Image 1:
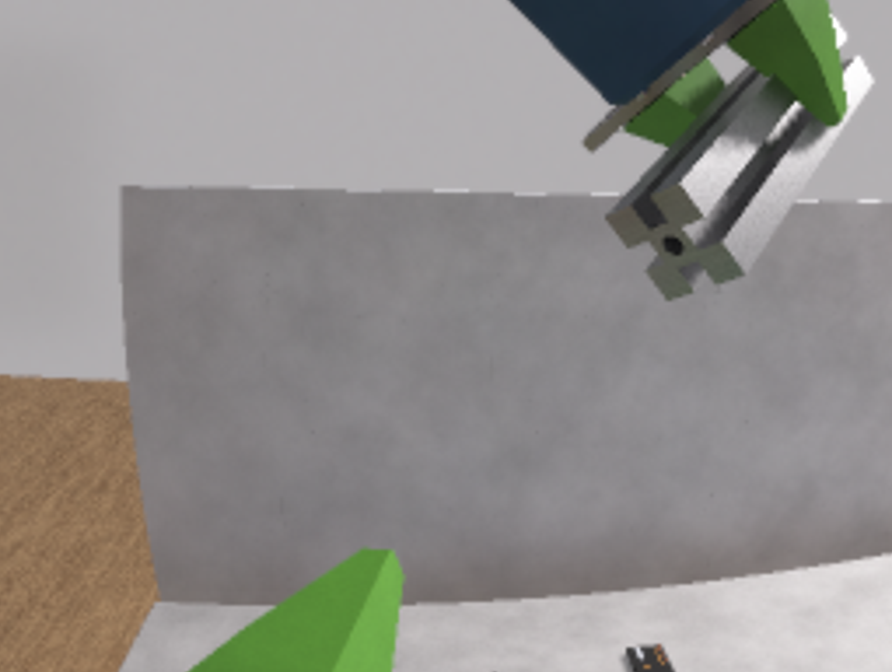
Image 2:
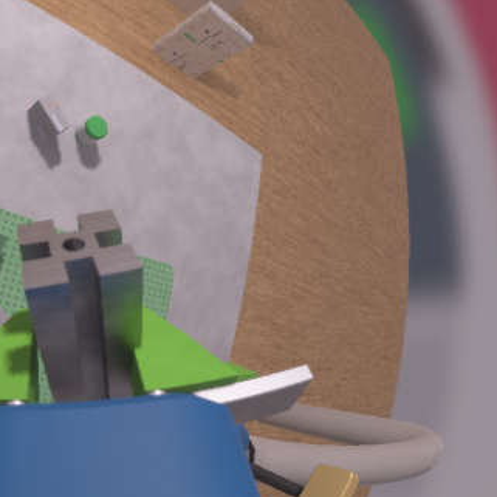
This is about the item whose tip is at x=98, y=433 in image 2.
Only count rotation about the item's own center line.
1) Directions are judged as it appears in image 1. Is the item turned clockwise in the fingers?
Yes

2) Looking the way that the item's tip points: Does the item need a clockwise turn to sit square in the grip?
Yes

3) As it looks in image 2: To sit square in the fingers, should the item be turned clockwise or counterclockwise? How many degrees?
Clockwise, 8.4°

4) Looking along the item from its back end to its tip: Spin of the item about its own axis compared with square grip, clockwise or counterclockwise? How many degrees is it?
Counterclockwise, 8.4°
